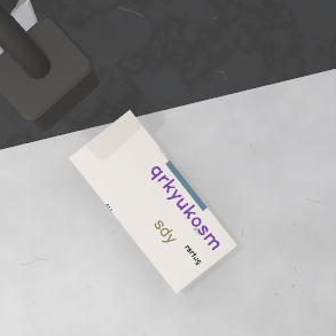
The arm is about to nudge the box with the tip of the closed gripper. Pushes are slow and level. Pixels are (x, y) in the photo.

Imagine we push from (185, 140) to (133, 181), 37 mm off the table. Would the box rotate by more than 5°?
Yes.
